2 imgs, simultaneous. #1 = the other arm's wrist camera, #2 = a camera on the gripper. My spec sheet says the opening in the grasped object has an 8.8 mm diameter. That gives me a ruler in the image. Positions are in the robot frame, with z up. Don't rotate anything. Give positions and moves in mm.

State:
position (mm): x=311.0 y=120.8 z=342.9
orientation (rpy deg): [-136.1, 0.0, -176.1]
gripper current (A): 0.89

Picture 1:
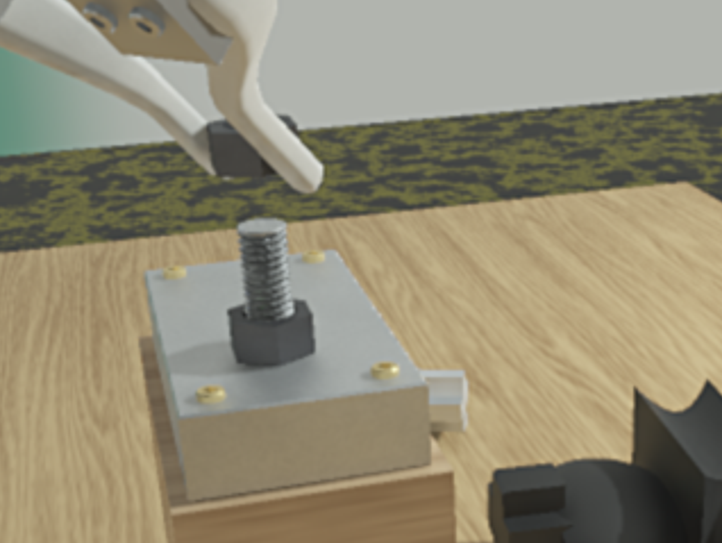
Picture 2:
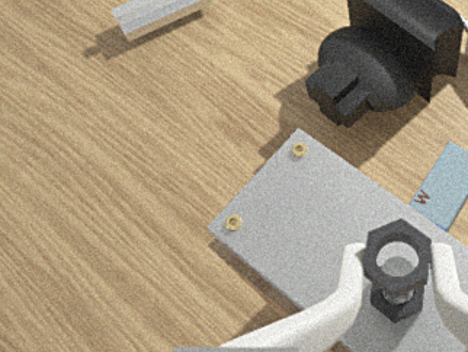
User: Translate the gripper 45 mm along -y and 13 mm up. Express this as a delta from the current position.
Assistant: x=0.0 y=-45.0 z=13.0
